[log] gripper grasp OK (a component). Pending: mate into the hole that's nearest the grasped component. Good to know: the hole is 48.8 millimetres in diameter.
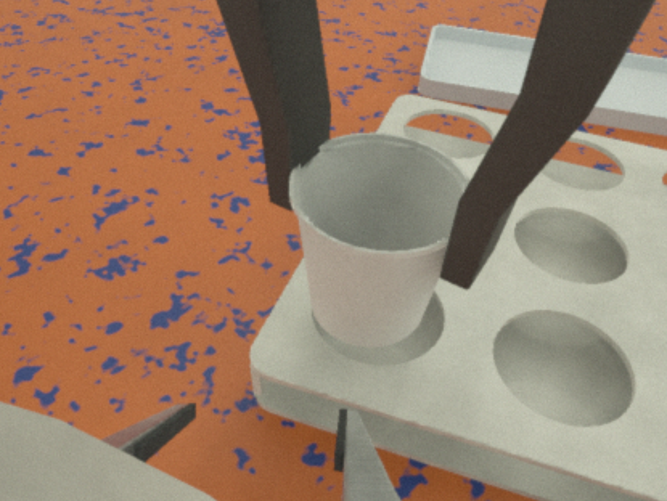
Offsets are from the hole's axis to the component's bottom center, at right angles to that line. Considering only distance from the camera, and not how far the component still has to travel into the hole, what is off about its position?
It is too close to the camera

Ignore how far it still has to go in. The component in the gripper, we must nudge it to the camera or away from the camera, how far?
Away from the camera, 3 mm.

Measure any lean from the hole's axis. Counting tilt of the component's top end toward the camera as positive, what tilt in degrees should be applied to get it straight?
-3.1°

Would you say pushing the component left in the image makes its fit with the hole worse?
Yes
